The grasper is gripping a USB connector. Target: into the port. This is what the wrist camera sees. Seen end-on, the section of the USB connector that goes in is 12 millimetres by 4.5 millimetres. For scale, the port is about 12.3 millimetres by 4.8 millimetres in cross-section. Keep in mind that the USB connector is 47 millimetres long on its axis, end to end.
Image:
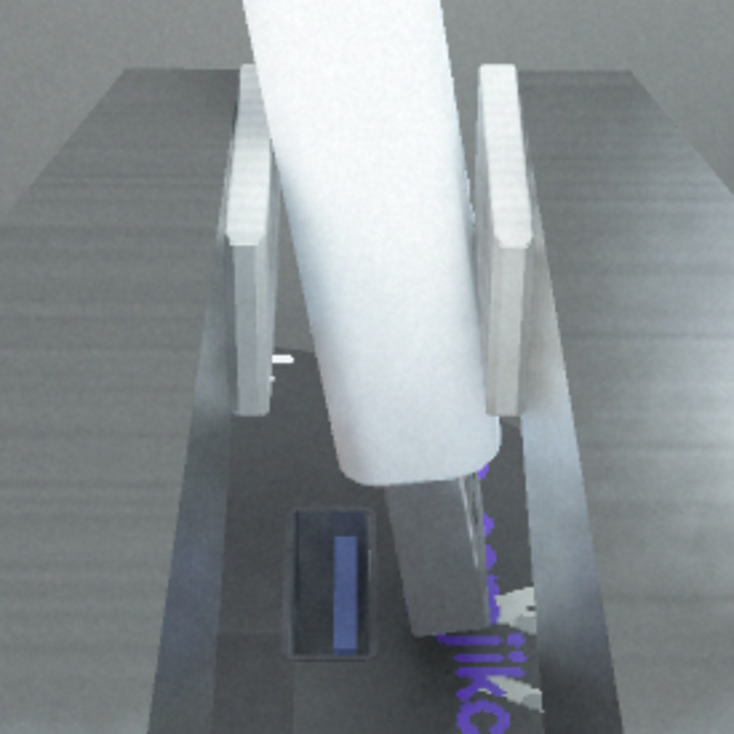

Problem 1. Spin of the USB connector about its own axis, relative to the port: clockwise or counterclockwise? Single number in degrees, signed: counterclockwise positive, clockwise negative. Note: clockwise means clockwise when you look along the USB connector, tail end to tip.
-0.5
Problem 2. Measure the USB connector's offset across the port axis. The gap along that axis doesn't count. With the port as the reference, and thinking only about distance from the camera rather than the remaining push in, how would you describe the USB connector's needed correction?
Further from the camera
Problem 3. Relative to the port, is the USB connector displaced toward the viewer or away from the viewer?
Toward the viewer
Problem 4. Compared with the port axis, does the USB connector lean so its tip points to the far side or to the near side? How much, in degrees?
Near side, 2.3 degrees
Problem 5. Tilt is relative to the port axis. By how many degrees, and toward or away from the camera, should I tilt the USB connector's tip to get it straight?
2.3 degrees, away from the camera.
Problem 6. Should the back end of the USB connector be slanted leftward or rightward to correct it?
It should be slanted rightward.
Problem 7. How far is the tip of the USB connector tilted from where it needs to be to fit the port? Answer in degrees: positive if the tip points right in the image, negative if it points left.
+9.4°
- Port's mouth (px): (330, 580)
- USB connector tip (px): (448, 565)
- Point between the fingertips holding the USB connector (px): (377, 148)
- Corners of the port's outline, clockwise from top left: (292, 511), (369, 511), (371, 656), (287, 656)
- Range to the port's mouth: 13.2 cm
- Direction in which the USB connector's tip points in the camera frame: [0.16, 0.86, 0.48]
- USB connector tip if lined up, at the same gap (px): (330, 551)
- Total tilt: 9.7 degrees
